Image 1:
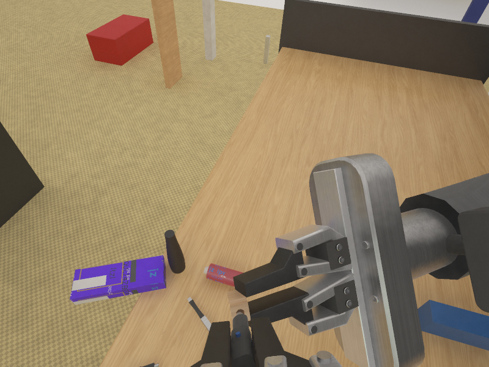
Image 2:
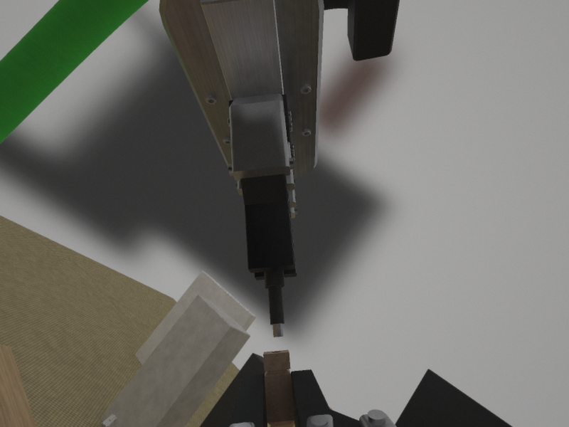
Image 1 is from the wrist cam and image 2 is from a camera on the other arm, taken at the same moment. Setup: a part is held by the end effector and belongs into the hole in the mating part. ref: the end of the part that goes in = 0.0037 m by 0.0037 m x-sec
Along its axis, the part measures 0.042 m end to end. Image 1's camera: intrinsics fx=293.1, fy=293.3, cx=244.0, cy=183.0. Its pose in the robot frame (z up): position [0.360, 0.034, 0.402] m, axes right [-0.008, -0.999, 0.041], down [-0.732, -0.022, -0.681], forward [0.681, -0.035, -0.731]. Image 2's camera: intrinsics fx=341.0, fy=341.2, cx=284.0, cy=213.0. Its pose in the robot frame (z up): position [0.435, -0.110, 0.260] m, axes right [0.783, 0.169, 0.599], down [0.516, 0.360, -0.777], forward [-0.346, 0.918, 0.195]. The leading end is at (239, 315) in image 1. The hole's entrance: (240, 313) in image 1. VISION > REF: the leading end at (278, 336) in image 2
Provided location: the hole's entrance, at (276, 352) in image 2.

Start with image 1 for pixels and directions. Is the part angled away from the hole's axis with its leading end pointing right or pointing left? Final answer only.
Right

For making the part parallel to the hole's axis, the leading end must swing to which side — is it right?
No

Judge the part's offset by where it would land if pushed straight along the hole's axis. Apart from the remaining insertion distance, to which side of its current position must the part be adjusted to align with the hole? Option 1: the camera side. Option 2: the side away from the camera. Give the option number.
2

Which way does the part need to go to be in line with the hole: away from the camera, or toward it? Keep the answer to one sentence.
It needs to go away from the camera.
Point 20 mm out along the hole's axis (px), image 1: (245, 331)
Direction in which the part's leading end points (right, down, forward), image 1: [-0.05, 0.01, 1.00]
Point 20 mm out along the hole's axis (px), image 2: (272, 298)
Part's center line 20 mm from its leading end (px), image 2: (274, 285)
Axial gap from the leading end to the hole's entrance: 5 mm
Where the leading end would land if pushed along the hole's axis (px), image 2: (279, 351)
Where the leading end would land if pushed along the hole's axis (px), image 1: (238, 311)
